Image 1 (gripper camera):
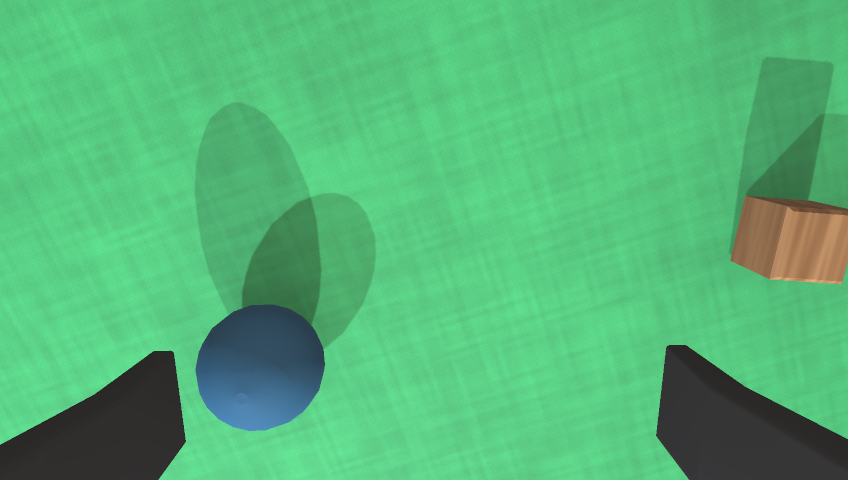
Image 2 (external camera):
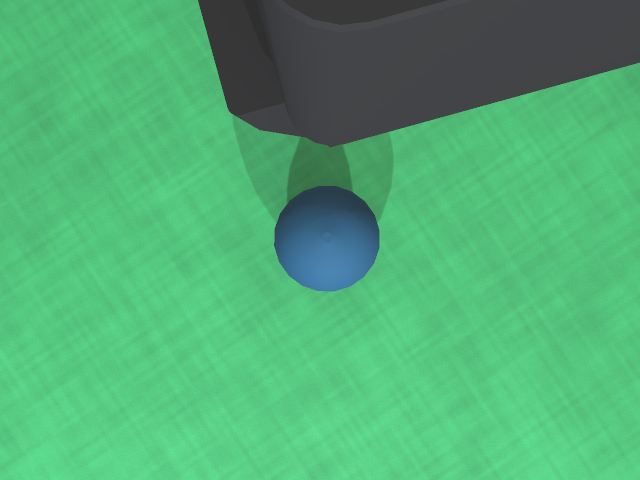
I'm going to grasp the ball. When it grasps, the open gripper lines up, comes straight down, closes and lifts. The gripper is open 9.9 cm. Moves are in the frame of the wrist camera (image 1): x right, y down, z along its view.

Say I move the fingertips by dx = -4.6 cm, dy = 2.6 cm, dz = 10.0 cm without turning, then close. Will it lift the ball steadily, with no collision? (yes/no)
yes
